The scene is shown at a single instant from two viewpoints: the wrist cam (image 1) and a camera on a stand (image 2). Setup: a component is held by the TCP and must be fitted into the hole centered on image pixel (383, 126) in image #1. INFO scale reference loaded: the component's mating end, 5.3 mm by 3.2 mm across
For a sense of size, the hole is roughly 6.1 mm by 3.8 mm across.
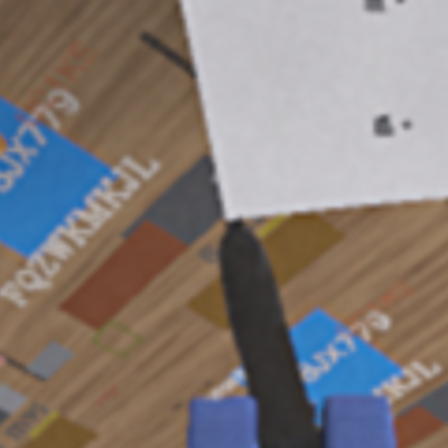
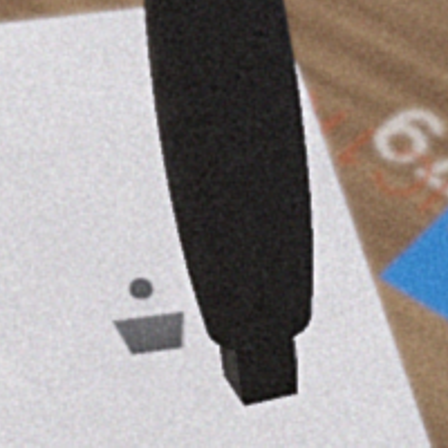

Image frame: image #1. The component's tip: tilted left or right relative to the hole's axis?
Left
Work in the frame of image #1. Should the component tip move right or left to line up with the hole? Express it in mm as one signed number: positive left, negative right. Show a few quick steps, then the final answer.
Tip at [234, 229], hole at [383, 126]
Gap along the axis ≈ 29.6 mm
Pushed straight in, it lands at [233, 141]
Its miss has a component of 151.4 px left
Scale that way ≈ 5.05 px/mm
Offset = 151.4 / 5.05 = 30.0 mm
=> -30.0
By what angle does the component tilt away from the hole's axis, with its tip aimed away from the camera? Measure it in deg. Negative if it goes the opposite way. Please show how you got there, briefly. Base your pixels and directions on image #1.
If it were straight, the component would be seen about 37° from end-on
It's seen about 29° from end-on
Its rear end leans 37 - 29 = 8° towards the camera, so its tip points away from the camera
=> +8
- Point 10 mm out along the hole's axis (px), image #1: [390, 152]
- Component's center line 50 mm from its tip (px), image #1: [277, 404]
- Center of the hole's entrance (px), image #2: [153, 333]
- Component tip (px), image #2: [265, 385]
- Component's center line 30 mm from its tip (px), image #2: [220, 50]
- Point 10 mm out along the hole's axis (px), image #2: [159, 251]
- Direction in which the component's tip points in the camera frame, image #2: [0.12, 0.79, 0.60]
